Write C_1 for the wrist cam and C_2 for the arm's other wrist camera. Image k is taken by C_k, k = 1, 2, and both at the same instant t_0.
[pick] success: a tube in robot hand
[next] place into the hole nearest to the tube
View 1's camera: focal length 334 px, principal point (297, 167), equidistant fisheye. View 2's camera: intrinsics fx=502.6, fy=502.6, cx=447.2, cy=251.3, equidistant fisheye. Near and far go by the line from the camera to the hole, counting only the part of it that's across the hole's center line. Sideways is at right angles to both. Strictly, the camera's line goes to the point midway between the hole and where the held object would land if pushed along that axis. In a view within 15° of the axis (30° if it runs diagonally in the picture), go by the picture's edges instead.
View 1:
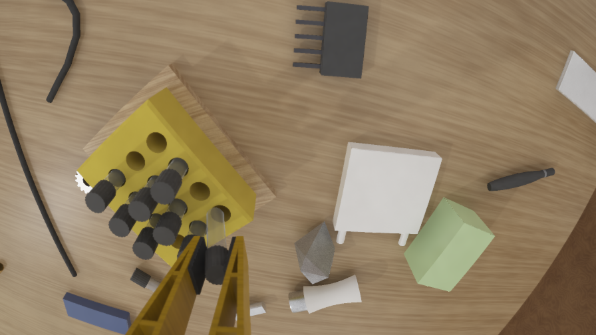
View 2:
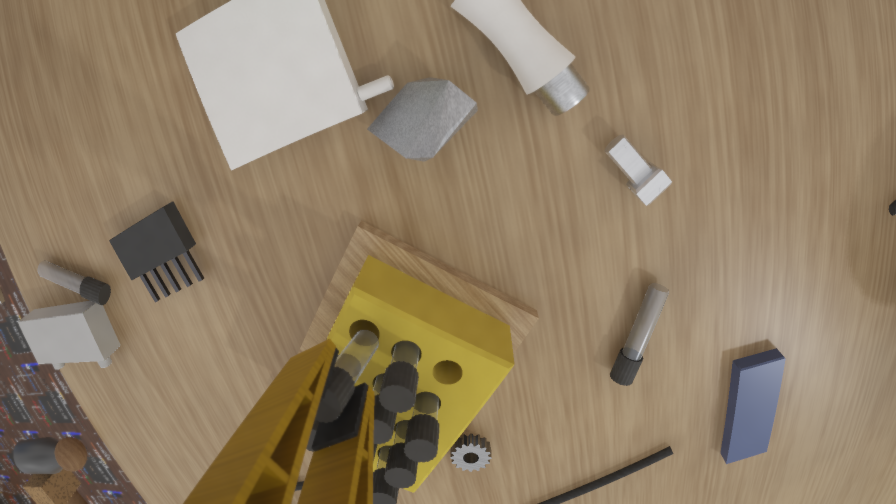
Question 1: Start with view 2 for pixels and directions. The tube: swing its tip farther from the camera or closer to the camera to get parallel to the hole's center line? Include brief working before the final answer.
If it were straight, the tube would be seen about 34° from end-on
It's seen about 27° from end-on
Its tail end leans 34 - 27 = 7° closer to the camera, so its tip points farther from the camera
Answer: Closer
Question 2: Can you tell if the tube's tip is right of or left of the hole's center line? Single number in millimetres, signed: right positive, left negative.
1.9
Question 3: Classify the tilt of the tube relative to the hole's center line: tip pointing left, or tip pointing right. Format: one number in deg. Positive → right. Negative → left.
8
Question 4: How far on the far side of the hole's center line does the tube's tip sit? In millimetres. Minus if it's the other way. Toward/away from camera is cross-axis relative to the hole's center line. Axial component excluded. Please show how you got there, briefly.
View 2: tip at (366, 341), hole at (364, 333)
View 1: tip at (215, 214), hole at (220, 213)
Let g be the gap along the axis, d the offset away from view 2's camera, and s the offset to the right in view 2
s ≈ 1.9 mm
In view 2 it looks 2.4 mm out along the axis: 0.55 g + 0.83 d - 0.01 s = 2.4
In view 1 it looks 1.0 mm out along the axis: 0.56 g - 0.39 d + 0.73 s = 1.0
Solving: g = 0.9 mm, d = 2.3 mm
Answer: 2.3
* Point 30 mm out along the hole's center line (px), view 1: (211, 248)
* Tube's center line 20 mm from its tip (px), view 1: (216, 236)
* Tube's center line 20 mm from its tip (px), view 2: (350, 363)
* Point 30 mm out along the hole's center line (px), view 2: (346, 382)
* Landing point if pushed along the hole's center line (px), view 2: (367, 339)
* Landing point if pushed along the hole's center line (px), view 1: (215, 213)
